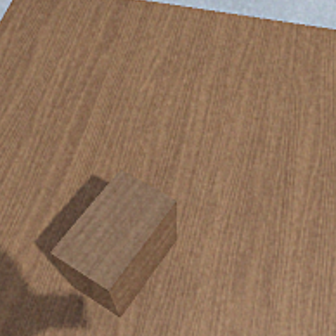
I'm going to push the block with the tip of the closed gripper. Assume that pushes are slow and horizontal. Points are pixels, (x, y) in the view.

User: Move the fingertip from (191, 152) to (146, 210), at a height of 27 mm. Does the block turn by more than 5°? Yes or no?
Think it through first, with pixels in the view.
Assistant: In the view, it goes mostly down.
The center of mass is at (120, 245).
The push's line passes through the center of mass.
Pushing down, through the center of mass, slides it with almost no turn.
Answer: No
